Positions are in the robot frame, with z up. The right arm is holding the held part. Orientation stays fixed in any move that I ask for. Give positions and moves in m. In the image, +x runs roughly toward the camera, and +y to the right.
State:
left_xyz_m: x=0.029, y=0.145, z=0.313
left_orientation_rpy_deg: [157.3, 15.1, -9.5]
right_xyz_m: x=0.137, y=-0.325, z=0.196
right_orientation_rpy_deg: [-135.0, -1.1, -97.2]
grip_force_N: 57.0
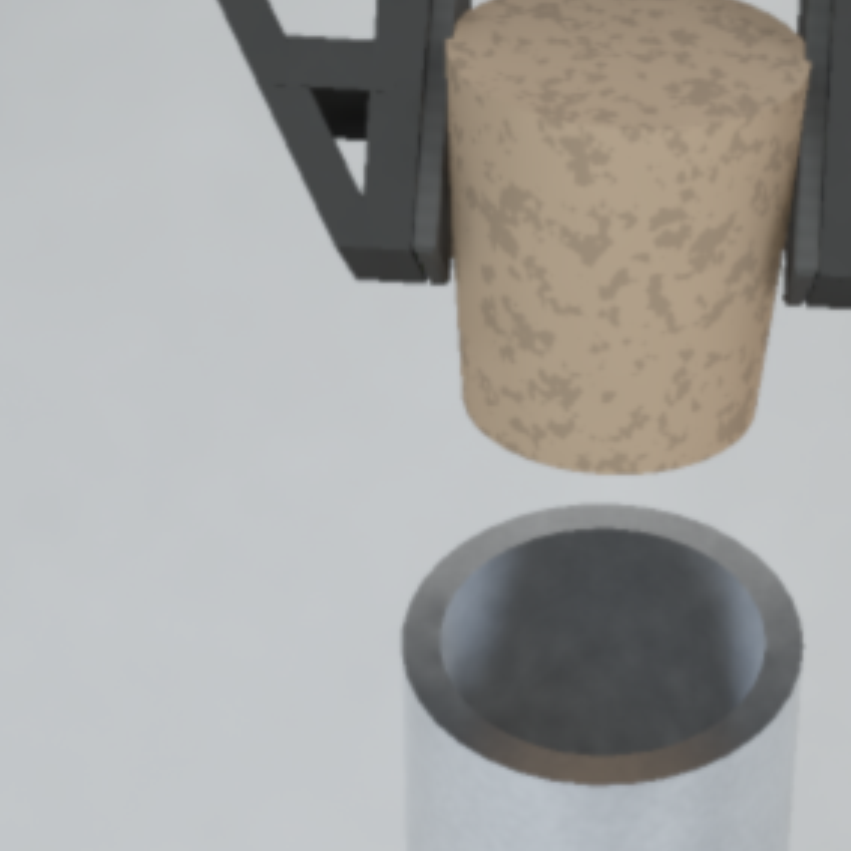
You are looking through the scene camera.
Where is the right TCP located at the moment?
x=0.137, y=-0.325, z=0.196
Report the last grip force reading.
57.0 N
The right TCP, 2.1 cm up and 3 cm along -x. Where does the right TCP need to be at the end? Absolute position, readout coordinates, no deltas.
x=0.107, y=-0.325, z=0.217
